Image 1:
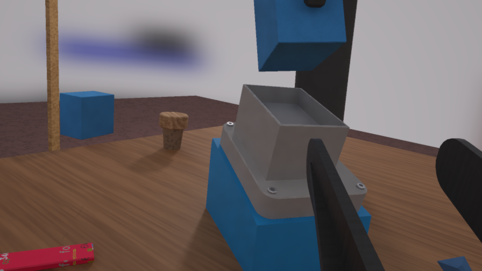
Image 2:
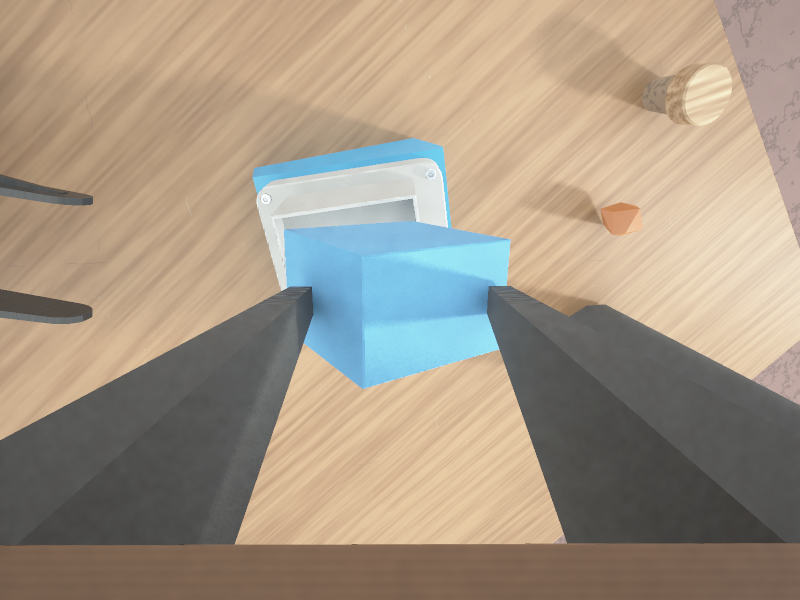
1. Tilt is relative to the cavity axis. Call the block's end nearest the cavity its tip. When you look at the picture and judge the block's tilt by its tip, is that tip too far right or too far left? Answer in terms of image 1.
The tip is too far right.
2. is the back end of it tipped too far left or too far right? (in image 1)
left
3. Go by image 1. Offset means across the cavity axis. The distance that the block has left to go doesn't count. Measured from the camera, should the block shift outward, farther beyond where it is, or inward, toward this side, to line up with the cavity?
Inward
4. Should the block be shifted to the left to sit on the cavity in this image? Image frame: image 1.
No
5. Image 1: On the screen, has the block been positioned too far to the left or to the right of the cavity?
It has been positioned too far to the left.
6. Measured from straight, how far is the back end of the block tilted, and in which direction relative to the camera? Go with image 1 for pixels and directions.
30°, away from the camera
